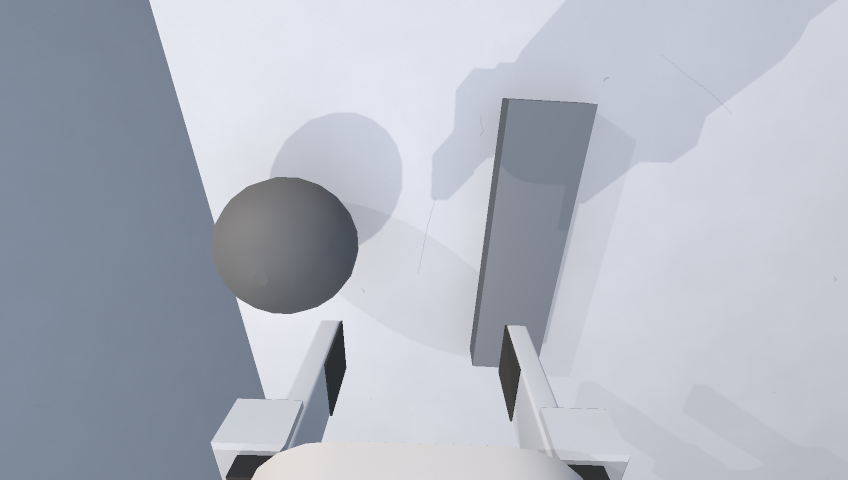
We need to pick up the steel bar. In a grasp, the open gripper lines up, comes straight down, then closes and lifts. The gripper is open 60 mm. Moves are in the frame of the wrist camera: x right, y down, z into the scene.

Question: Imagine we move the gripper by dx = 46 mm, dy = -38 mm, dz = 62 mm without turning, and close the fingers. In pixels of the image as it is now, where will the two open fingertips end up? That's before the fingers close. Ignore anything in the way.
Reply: [452, 243] and [560, 246]

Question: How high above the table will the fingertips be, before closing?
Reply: 5 mm

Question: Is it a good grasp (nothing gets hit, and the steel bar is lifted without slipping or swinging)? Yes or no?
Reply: Yes

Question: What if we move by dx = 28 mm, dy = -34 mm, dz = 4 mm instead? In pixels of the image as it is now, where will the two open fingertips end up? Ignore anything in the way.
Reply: [416, 254] and [568, 258]

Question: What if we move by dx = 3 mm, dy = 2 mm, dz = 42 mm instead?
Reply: [368, 325] and [488, 328]

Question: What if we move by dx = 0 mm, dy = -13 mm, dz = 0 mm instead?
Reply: [344, 311] and [501, 316]

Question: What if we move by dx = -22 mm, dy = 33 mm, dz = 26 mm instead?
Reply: [308, 400] and [440, 404]
